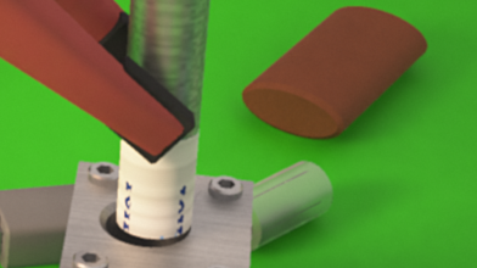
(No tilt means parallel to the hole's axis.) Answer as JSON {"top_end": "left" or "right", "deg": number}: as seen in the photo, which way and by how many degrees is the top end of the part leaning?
{"top_end": "left", "deg": 3}
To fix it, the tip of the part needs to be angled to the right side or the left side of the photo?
It needs to be angled to the left side.
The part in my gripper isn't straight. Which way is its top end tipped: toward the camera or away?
Away from the camera.
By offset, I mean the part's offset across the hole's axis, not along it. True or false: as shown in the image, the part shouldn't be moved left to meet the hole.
False
